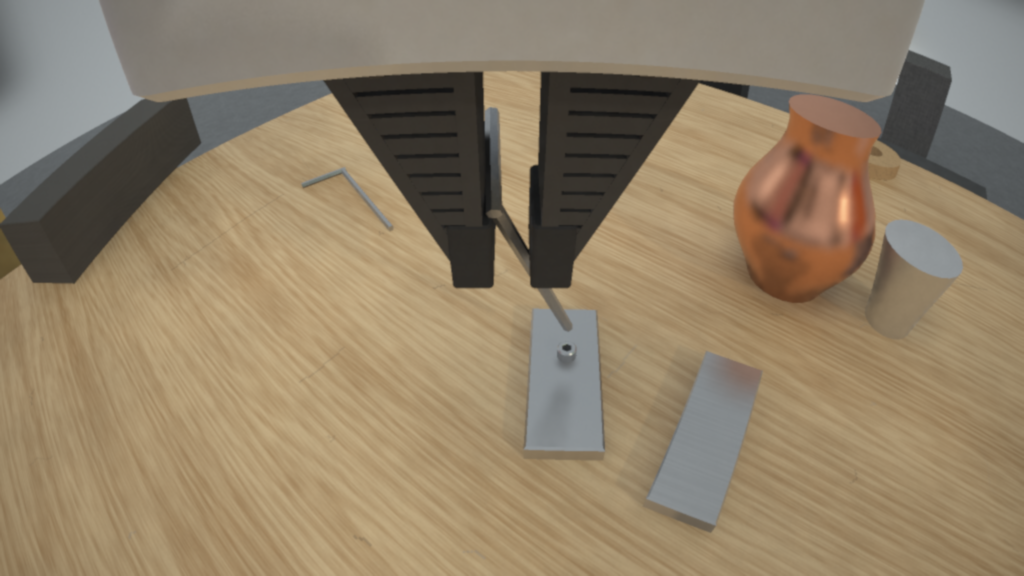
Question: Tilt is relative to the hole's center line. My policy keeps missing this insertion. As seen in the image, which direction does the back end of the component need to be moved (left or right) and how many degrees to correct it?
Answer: Right, 12 degrees
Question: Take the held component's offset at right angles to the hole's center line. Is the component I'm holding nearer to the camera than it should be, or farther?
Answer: It's nearer than it should be.
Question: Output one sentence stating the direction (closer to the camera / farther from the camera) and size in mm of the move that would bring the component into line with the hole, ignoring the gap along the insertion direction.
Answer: Move it 2 mm farther from the camera.
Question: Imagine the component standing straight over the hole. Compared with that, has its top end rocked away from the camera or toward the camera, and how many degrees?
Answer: Toward the camera, 25 degrees.
